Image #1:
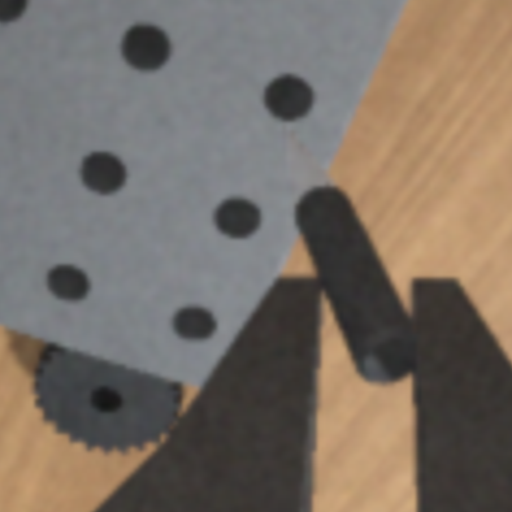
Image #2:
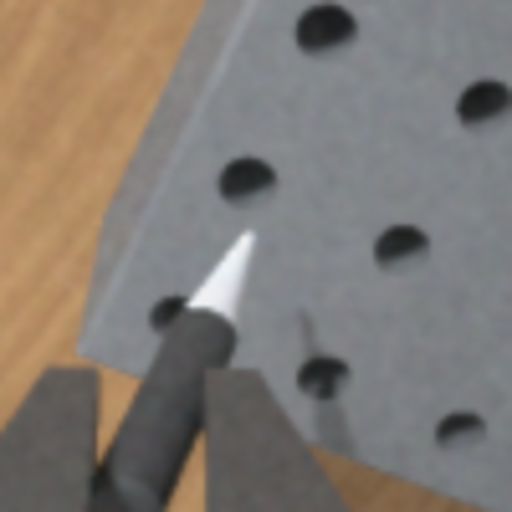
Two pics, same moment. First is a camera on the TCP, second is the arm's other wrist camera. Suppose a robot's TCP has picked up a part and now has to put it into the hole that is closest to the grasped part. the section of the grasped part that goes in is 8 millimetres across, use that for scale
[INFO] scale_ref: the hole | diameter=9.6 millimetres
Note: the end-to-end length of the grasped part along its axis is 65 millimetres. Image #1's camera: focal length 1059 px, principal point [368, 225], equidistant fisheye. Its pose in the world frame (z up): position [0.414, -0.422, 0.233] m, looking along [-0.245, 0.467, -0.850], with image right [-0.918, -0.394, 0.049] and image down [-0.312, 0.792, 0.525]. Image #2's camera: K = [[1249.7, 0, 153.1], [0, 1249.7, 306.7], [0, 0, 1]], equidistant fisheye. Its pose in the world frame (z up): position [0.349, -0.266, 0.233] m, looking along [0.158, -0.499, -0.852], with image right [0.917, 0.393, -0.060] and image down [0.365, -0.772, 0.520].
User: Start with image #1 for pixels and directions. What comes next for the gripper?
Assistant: Swing the part's rear end 12° left, pivoting on its tip. Shift the part 1.2 mm away from the camera. Then push it straight in.
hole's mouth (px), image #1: [288, 98]
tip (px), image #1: [285, 128]
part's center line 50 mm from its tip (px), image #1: [360, 292]
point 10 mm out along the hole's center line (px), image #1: [287, 121]
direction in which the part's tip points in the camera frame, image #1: [-0.26, -0.51, 0.82]
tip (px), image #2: [250, 236]
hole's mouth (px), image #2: [248, 184]
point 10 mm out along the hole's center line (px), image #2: [248, 212]
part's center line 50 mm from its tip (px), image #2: [158, 431]
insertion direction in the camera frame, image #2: [0.06, -0.52, 0.85]
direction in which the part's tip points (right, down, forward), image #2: [0.27, -0.50, 0.82]
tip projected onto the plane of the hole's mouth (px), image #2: [249, 191]
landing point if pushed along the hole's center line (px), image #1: [287, 91]
